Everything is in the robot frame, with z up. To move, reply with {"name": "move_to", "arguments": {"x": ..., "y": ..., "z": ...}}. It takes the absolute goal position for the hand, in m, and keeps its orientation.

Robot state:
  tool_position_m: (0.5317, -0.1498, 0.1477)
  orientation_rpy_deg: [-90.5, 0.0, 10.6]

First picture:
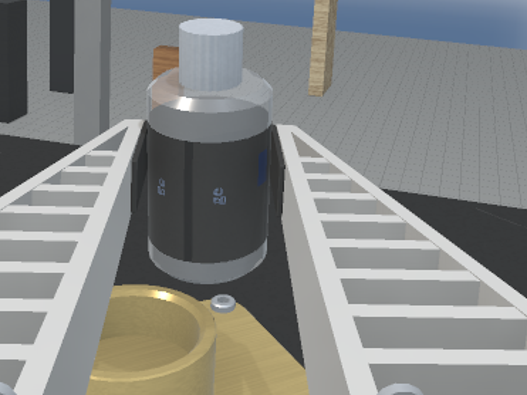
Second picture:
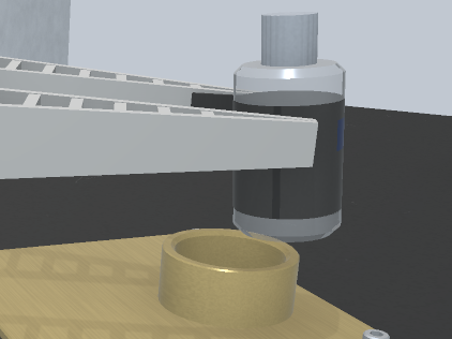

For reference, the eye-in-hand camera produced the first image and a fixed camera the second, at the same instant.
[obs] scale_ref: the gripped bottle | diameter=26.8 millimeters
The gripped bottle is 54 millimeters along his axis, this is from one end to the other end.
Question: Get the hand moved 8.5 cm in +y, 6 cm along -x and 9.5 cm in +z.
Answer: {"name": "move_to", "arguments": {"x": 0.4717, "y": -0.0648, "z": 0.2427}}

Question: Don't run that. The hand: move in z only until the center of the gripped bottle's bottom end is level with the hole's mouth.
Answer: {"name": "move_to", "arguments": {"x": 0.5317, "y": -0.1498, "z": 0.1364}}
